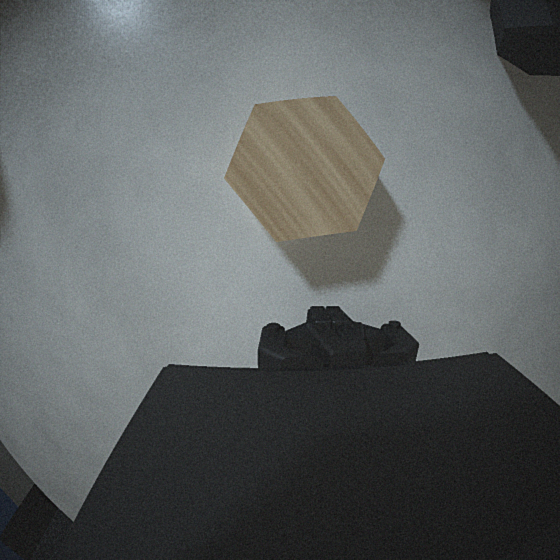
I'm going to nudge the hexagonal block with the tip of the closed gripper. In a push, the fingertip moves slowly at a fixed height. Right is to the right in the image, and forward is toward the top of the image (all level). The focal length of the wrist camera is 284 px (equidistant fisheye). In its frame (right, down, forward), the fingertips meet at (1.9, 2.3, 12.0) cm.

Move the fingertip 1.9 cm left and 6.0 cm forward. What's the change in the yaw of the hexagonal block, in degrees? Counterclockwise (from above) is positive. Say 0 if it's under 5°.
-22

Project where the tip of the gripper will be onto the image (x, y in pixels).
(277, 186)
